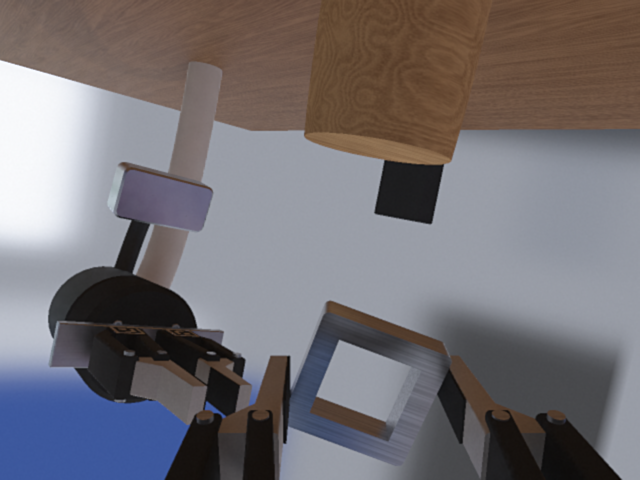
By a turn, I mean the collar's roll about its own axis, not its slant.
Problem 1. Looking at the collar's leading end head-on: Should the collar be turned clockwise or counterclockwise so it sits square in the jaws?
Clockwise
